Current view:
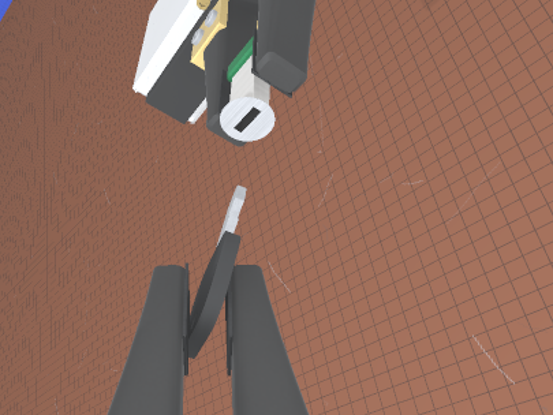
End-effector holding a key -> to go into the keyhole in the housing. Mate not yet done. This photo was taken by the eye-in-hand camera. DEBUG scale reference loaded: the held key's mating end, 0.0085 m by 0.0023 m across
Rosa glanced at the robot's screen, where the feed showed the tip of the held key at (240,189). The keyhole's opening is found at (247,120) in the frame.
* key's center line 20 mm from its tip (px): (221,252)
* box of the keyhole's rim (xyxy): [233, 106, 261, 132]
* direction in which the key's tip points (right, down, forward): [0.26, -0.81, 0.52]
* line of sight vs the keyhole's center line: 40°
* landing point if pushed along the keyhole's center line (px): (245,125)

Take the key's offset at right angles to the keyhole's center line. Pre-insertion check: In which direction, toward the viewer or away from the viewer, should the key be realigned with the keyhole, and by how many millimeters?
Toward the viewer, 2 mm

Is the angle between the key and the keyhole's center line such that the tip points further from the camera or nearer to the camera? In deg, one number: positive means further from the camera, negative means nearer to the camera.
+1

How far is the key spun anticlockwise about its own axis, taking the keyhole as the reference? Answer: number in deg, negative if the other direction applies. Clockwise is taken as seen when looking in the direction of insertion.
+18

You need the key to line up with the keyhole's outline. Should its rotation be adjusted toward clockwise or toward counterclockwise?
It should be adjusted toward clockwise.

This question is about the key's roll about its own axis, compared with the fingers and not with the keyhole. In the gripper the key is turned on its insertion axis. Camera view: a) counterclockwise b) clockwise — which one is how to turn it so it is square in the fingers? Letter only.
a

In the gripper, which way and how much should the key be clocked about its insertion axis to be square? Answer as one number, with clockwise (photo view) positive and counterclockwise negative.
-16°

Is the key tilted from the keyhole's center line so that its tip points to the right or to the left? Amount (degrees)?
9° right

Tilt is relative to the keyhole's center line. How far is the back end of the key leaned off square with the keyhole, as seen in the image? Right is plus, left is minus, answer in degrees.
-9°
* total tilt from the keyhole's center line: 9°
